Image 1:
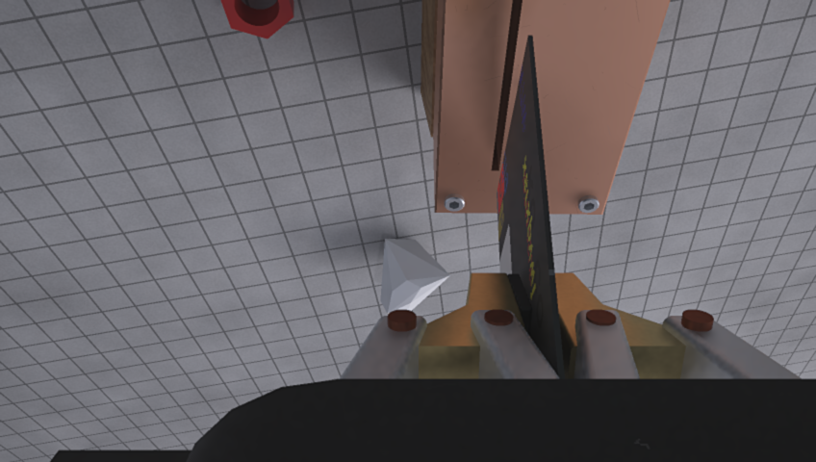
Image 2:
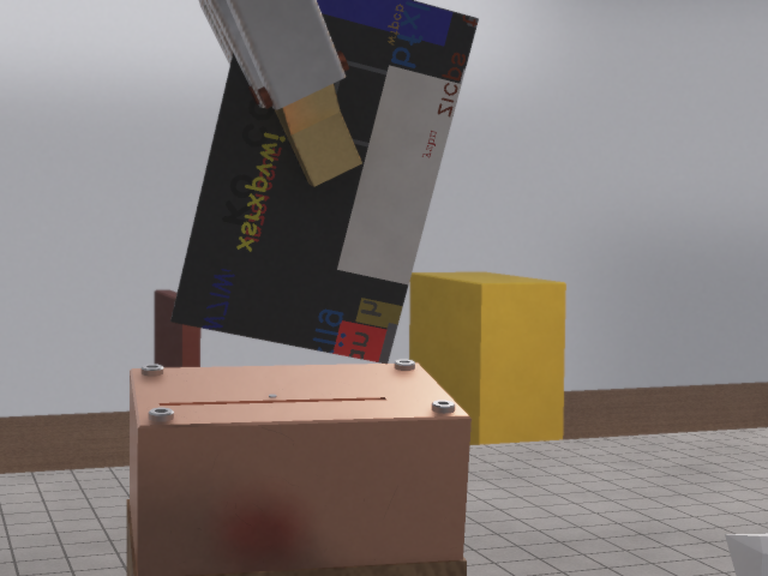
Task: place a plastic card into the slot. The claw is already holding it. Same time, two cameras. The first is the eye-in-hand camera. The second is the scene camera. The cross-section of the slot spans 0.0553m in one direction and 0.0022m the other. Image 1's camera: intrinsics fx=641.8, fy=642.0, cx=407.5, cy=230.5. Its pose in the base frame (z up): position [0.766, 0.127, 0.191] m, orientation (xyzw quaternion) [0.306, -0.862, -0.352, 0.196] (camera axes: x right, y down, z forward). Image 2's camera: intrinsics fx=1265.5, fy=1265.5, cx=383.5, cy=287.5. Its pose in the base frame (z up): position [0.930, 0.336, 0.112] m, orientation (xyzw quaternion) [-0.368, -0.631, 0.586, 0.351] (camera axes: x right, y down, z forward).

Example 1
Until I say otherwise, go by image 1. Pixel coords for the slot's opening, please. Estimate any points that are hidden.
[506, 85]
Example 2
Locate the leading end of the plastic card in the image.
[511, 126]
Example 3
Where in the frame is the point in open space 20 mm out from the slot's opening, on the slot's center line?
[514, 137]
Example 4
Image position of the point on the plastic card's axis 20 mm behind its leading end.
[516, 199]
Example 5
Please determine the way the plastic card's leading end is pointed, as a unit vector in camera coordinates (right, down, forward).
[0.03, -0.86, 0.51]
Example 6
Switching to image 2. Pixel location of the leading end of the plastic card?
[281, 343]
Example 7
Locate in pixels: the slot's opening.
[274, 401]
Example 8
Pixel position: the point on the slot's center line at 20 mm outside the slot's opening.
[277, 321]
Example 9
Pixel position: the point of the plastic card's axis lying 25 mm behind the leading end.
[306, 243]
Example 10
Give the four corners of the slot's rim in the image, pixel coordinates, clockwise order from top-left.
[159, 403], [384, 397], [386, 399], [160, 405]
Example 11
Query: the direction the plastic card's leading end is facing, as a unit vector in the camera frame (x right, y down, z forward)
[-0.25, 0.95, 0.16]
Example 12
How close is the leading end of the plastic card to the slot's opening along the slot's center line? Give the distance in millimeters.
14.5 mm
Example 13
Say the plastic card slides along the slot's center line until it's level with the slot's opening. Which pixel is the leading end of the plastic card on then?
[279, 401]
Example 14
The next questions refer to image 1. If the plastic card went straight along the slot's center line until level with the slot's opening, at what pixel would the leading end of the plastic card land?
[506, 89]
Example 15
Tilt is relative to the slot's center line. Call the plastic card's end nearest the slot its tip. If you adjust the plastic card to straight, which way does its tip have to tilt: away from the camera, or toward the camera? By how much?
Away from the camera, 11.5 degrees
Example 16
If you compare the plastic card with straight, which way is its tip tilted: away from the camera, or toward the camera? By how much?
Toward the camera, 11.5 degrees
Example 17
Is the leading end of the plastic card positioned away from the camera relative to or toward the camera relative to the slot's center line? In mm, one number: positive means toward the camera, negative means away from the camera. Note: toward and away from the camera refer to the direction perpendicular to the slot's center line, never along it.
-1.2
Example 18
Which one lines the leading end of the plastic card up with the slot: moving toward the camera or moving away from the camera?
toward
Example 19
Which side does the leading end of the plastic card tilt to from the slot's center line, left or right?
right
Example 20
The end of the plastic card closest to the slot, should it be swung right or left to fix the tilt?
It should be swung left.
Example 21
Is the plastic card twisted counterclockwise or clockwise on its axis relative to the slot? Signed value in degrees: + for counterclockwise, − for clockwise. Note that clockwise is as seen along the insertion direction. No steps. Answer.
0.0
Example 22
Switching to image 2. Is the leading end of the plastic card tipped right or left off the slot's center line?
left
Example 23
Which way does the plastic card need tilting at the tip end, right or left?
Right
